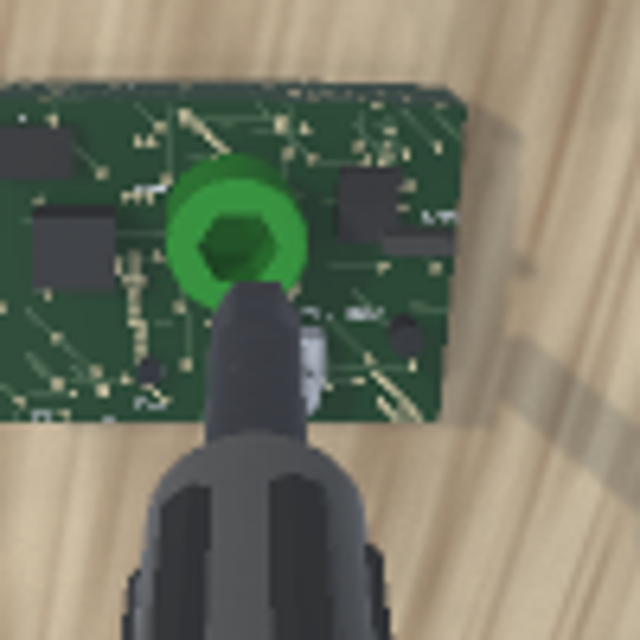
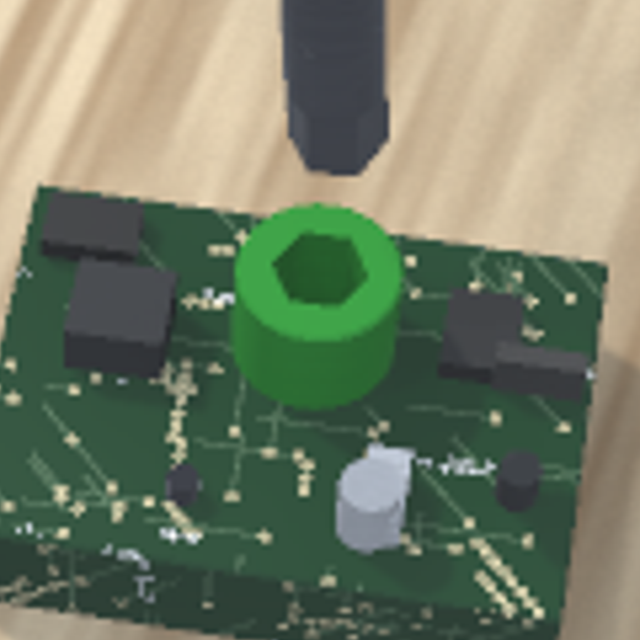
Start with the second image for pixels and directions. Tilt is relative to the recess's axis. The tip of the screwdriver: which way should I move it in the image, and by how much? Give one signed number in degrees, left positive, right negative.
4°
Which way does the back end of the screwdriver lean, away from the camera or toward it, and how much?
Toward the camera, 5 degrees.
